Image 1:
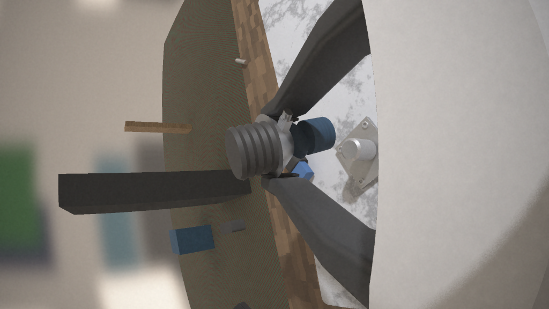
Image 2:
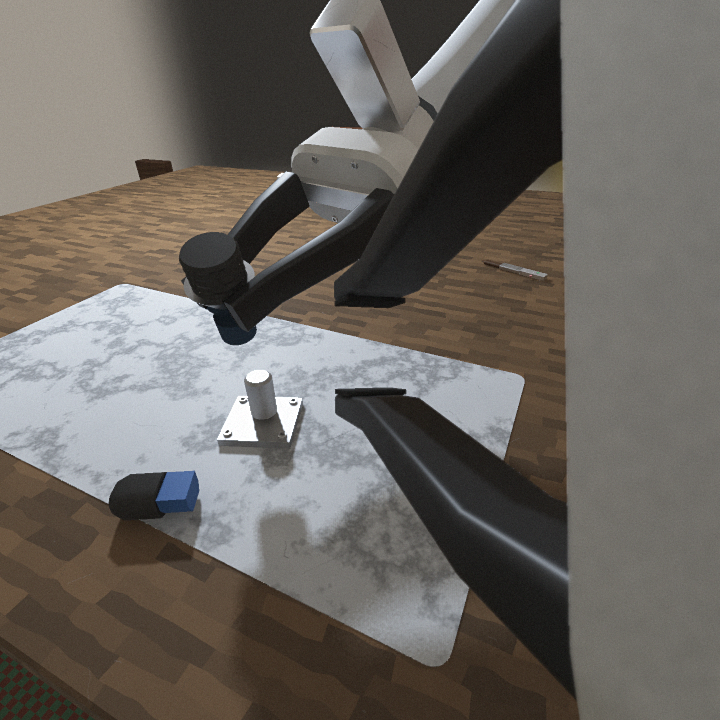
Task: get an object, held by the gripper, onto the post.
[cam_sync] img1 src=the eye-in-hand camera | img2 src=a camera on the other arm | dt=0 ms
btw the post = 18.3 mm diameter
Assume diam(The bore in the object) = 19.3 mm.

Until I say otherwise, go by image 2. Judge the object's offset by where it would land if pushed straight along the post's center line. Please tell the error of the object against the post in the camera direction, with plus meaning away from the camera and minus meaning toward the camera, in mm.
+8.8 mm
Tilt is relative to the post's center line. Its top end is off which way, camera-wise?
Toward the camera.
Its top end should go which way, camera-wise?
Away from the camera.
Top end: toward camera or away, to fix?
away
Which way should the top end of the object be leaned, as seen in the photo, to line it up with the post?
Right
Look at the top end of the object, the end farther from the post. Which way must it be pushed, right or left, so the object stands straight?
Right
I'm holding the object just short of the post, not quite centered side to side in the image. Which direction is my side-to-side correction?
Rightward.
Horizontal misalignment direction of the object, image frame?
left
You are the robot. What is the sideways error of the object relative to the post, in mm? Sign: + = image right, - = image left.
-6.1 mm
